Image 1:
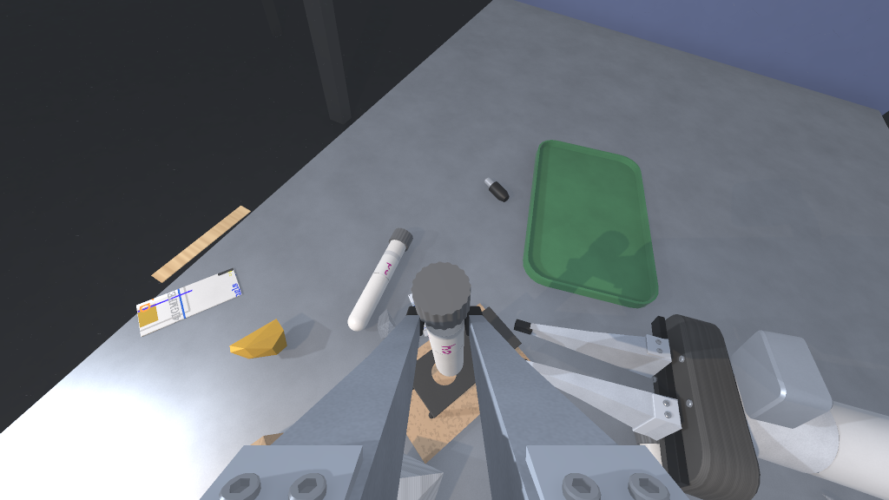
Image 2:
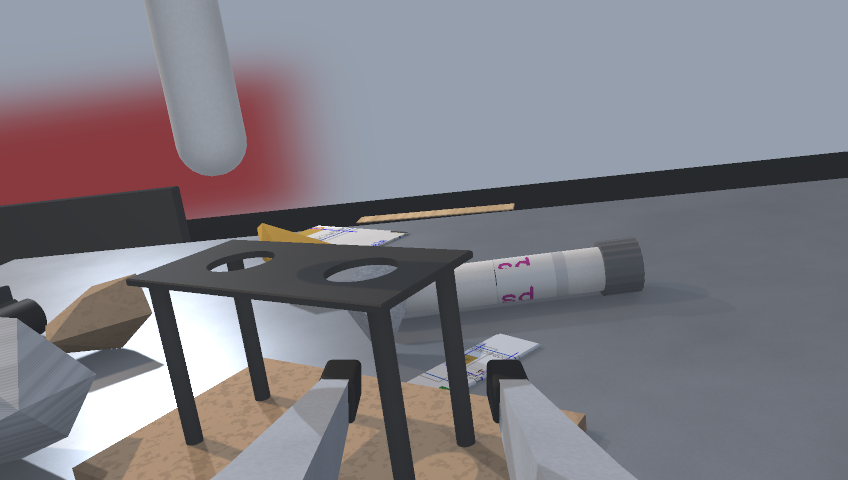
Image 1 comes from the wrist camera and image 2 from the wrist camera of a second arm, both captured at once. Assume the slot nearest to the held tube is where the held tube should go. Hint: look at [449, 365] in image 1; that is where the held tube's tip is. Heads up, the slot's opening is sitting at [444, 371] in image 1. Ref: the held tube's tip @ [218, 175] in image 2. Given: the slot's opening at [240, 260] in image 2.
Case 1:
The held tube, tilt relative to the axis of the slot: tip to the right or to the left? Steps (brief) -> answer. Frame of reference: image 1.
Tip at [449, 365]
50 mm back along its center line: [447, 341]
If it were straight, that would be at [459, 341]
The difference has a component of 12.2 px to the left
At about 1.83 px/mm, that's 12.2 / 1.83 = 6.7 mm
Its tail end leans asin(6.7 / 50) = 8° that way, so its tip points to the right
=> Right
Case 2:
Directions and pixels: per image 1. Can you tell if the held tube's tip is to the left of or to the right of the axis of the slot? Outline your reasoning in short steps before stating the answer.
Tip at [449, 365], slot at [444, 371]
Gap along the axis ≈ 24.4 mm
Pushed straight in, it lands at [446, 373]
Its miss has a component of 2.2 px to the right
Scale that way ≈ 1.36 px/mm
Offset = 2.2 / 1.36 = 1.6 mm
=> Right
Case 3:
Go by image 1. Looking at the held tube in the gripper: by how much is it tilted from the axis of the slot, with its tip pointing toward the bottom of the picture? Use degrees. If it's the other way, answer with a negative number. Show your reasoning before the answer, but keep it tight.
Tip at [449, 365]
50 mm back along its center line: [447, 341]
If it were straight, that would be at [459, 341]
The difference has a component of 0.5 px toward the bottom of the picture
At about 1.82 px/mm, that's 0.5 / 1.82 = 0.3 mm
Its tail end leans asin(0.3 / 50) = 0° that way
=> 0
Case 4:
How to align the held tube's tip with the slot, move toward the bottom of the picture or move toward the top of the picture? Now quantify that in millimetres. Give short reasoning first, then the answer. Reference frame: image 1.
Tip at [449, 365], slot at [444, 371]
Gap along the axis ≈ 24.4 mm
Pushed straight in, it lands at [446, 373]
Its miss has a component of 1.8 px toward the bottom of the picture
Scale that way ≈ 1.42 px/mm
Offset = 1.8 / 1.42 = 1.3 mm
=> Up, 1.3 mm
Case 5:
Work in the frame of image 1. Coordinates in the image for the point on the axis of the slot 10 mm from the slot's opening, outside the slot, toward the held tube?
[445, 368]
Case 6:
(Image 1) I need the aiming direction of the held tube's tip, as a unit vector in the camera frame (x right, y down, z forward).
[0.04, 0.55, 0.84]
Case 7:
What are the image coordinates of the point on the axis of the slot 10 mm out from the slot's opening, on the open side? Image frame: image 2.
[233, 225]
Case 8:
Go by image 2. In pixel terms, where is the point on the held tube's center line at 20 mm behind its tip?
[202, 99]
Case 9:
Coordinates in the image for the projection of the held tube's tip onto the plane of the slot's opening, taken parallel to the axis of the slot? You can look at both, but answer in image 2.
[236, 263]
